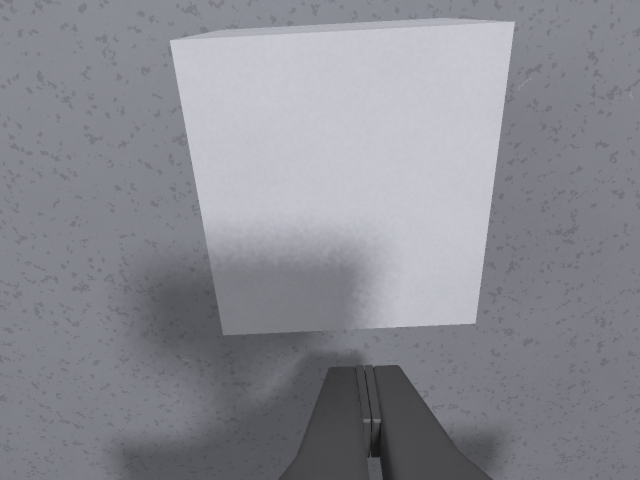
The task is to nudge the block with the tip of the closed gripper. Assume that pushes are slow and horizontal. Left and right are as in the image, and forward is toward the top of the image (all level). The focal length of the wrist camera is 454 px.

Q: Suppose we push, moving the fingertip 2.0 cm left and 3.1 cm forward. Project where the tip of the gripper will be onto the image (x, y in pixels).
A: [279, 279]

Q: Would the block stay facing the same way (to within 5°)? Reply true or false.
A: false

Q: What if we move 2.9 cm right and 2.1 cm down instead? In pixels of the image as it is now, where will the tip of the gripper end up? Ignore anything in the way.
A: [454, 330]
